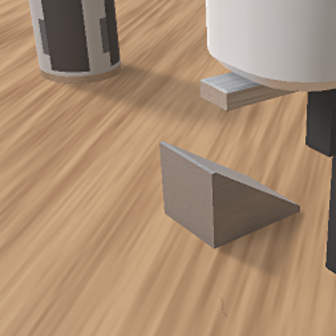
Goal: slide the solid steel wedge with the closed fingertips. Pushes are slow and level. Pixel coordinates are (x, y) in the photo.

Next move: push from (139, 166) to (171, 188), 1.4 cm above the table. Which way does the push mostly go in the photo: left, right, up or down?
right

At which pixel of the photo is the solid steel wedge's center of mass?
(220, 193)

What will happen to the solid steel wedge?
It slides, and turns counterclockwise by about 10° (seen from above).
